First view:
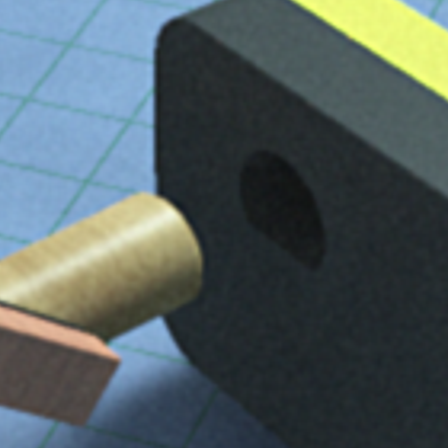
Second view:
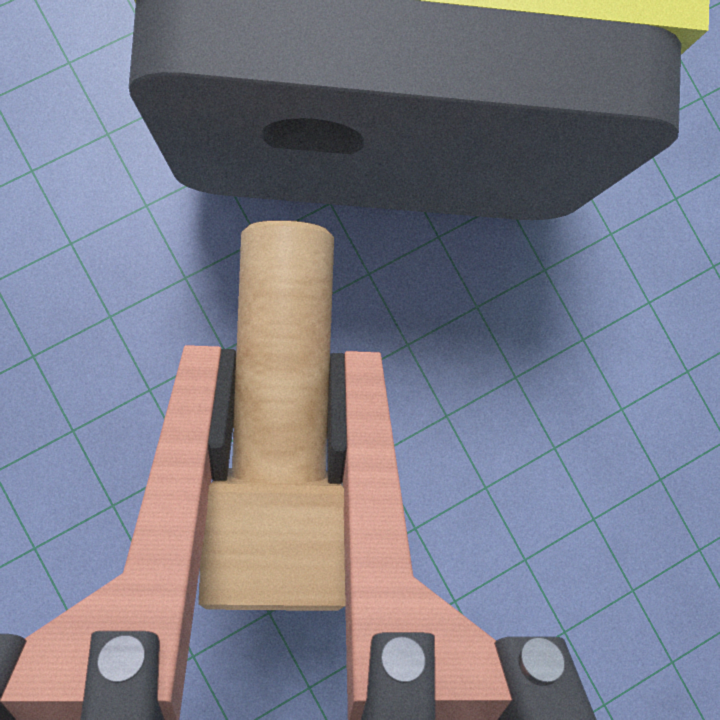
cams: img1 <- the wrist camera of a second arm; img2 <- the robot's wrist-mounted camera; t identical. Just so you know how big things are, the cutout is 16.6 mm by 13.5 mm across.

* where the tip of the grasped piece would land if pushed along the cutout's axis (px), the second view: (294, 137)
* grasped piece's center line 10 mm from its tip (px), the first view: (103, 277)
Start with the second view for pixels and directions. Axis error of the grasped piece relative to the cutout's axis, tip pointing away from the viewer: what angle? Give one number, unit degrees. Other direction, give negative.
-1
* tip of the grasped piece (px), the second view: (288, 230)
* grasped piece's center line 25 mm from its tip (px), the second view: (282, 389)
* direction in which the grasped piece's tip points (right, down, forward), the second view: [0.03, -1.00, 0.05]
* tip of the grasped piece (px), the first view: (169, 244)
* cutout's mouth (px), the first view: (281, 213)
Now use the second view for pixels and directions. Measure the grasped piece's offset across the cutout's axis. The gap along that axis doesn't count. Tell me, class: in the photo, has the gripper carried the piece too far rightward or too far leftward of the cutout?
It has carried it too far leftward.
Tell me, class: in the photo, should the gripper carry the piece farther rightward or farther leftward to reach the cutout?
It should carry it farther rightward.
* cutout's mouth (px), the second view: (313, 139)
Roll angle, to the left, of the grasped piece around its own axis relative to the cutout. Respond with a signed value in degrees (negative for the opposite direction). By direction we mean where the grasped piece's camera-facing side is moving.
0
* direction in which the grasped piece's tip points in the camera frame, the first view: [0.82, -0.35, 0.45]
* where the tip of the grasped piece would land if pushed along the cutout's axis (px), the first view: (266, 201)
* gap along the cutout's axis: 15 mm
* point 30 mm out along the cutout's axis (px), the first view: (82, 303)
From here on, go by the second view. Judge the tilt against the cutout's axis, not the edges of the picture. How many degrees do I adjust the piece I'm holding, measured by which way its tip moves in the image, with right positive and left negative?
2°
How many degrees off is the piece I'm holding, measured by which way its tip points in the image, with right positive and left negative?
-2°
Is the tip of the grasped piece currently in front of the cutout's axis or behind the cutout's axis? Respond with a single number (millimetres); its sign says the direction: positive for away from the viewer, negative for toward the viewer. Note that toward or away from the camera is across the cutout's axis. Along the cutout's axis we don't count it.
0
